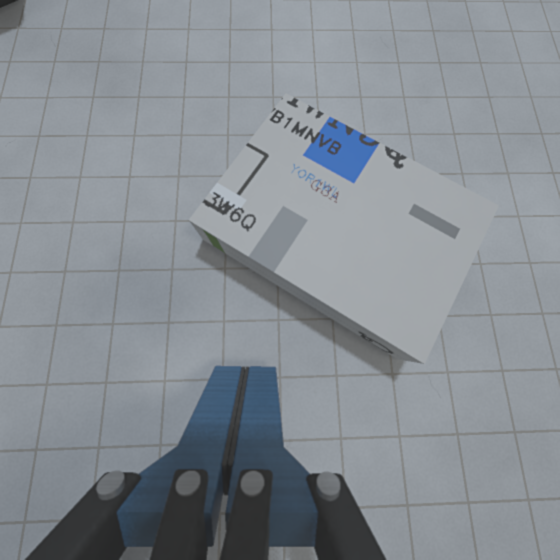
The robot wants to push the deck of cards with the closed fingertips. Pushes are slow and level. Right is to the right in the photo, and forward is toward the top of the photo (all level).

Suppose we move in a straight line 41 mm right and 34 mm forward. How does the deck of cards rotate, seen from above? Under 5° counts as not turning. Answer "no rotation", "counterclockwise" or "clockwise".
counterclockwise
